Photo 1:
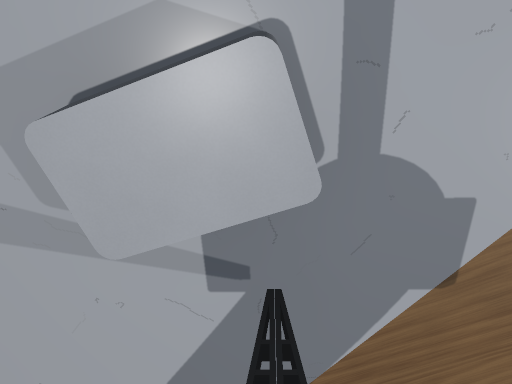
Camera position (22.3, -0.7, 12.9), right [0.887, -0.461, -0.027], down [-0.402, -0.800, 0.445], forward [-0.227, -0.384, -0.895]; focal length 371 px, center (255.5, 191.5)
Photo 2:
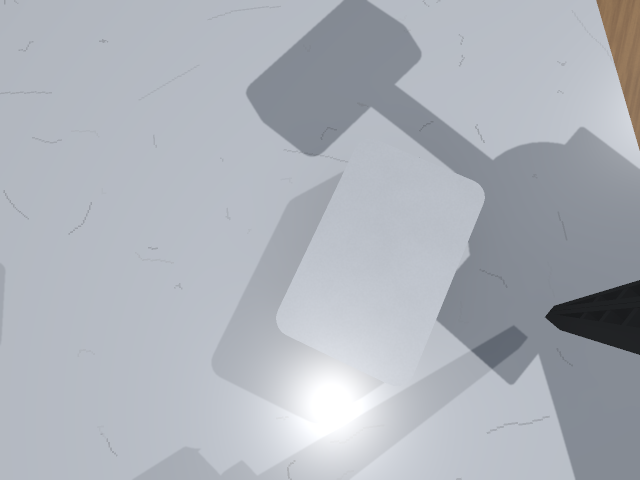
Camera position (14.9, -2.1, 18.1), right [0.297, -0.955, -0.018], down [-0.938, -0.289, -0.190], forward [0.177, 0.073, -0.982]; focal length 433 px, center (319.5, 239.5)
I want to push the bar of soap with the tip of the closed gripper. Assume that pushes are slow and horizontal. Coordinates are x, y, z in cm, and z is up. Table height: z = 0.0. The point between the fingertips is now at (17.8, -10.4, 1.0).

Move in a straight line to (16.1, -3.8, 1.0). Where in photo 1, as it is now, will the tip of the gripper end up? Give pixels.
(150, 183)

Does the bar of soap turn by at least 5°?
Yes.
